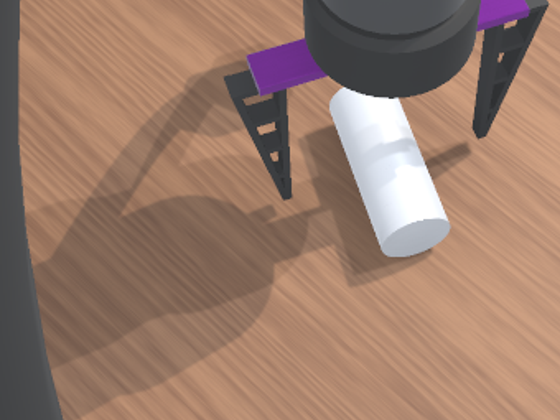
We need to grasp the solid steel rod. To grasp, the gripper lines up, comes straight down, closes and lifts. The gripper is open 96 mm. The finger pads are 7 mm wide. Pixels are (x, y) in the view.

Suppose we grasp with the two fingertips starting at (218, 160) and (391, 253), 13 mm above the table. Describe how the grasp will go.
A finger hits the solid steel rod on the way in.
